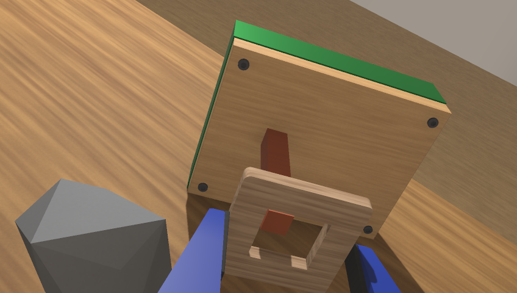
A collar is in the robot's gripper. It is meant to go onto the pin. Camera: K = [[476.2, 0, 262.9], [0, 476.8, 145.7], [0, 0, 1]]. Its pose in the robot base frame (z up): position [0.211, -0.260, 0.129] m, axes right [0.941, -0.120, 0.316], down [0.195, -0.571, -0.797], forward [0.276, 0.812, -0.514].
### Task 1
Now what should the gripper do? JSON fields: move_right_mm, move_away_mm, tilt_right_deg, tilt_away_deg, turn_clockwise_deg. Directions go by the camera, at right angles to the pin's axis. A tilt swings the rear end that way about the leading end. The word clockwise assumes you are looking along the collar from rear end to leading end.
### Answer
{"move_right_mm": -3.1, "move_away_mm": -0.4, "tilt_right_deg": 0, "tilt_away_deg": 0, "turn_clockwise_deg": 0}
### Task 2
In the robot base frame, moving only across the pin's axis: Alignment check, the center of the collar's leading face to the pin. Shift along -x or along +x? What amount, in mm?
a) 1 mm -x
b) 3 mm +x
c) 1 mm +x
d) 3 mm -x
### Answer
d
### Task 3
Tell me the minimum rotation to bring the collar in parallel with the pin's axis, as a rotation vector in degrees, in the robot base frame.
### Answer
[0, 0, 0]
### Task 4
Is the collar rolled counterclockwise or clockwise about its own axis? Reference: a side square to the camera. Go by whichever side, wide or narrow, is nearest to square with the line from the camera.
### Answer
Clockwise
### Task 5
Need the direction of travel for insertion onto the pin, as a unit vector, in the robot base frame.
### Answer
[0.12, 0.99, 0.00]
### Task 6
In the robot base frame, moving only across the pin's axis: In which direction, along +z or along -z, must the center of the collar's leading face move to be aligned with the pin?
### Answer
-z
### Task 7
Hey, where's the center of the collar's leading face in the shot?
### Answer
[287, 230]
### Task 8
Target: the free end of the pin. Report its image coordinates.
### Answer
[277, 223]
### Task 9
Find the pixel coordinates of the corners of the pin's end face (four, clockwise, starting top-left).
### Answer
[268, 210], [294, 216], [285, 235], [260, 229]
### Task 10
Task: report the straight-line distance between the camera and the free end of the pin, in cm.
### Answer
15.0 cm
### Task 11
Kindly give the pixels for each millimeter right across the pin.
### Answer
3.2
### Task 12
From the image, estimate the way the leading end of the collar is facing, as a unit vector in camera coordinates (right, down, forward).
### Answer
[-0.01, -0.54, 0.84]
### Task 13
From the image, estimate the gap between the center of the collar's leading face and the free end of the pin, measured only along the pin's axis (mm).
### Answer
3 mm
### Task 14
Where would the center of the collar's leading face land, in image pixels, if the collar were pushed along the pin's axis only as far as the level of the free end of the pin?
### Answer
[287, 223]
